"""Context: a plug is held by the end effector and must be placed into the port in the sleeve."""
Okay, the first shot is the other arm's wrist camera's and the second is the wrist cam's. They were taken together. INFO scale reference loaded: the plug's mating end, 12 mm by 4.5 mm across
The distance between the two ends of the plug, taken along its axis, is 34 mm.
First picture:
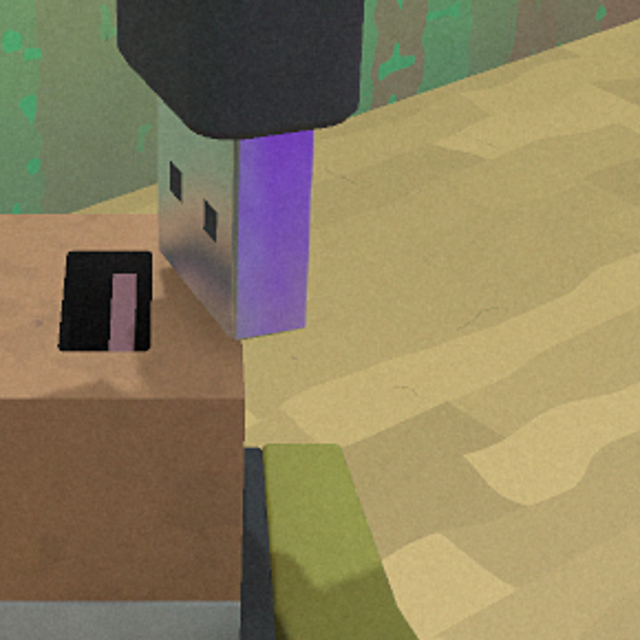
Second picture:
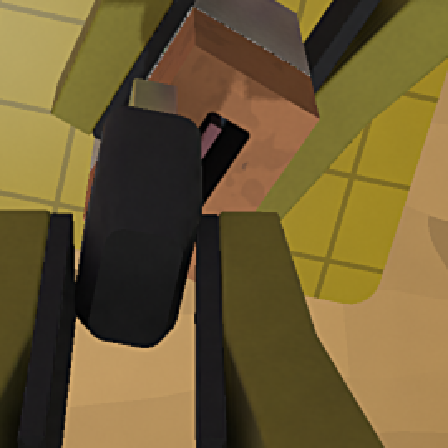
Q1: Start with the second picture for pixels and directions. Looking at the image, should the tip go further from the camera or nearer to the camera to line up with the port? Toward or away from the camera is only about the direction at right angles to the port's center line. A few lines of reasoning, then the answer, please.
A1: The second picture: tip at (144, 135), port at (198, 170)
The first picture: tip at (230, 289), port at (107, 298)
Let g be the gap along the axis, d the offset away from the second picture's camera, and s the offset to the right in the second picture
s ≈ -5.6 mm
In the second picture it looks -3.6 mm out along the axis: 0.39 g + 0.92 d + 0.04 s = -3.6
In the first picture it looks 0.4 mm out along the axis: 0.89 g + 0.4 d - 0.22 s = 0.4
Solving: g = 0.9 mm, d = -4.0 mm
Answer: further

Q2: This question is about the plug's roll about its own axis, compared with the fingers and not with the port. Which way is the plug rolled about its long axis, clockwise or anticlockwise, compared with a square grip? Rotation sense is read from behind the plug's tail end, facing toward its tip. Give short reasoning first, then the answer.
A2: Across its tip, its midline runs from (123, 131) to (166, 140)
Square in the fingers, that would run from (122, 135) to (166, 136)
So it's rolled about 11° clockwise
Answer: clockwise

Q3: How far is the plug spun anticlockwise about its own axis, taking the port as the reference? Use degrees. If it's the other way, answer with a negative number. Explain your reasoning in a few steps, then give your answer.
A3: Across its tip, its midline runs from (123, 131) to (166, 140)
Matched to the port, that would run from (125, 125) to (163, 146)
So it's rolled about 20° anticlockwise
Answer: 20

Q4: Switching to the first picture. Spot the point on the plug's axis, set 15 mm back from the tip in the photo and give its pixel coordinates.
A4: (234, 29)

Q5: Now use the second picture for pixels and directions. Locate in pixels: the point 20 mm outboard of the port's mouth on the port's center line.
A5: (200, 254)

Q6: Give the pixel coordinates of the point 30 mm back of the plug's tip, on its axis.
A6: (136, 266)

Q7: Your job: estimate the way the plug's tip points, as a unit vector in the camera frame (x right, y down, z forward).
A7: [0.02, -0.47, 0.88]

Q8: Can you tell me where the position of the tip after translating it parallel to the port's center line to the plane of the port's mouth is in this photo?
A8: (144, 132)

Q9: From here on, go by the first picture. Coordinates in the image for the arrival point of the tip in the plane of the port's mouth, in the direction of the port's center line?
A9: (229, 304)

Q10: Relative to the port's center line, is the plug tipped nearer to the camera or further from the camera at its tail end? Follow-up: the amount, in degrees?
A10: 0°
